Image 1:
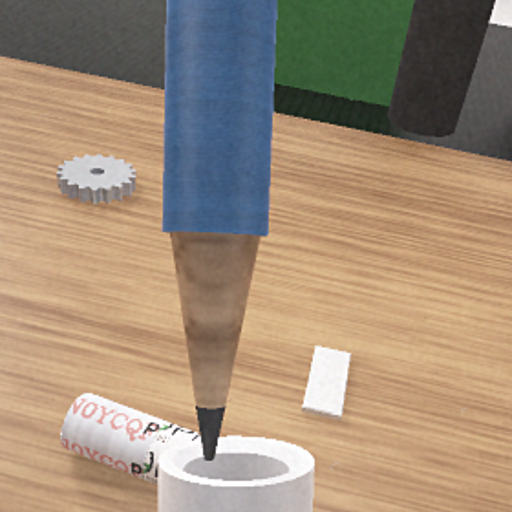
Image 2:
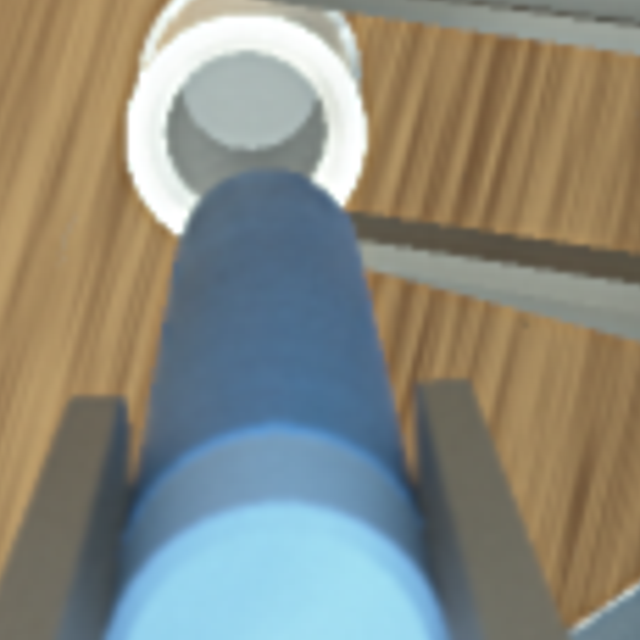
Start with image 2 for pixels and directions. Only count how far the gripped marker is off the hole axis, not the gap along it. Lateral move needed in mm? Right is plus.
-2.4 mm
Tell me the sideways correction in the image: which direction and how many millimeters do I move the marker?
Left, 2.4 mm
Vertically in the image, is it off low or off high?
Low
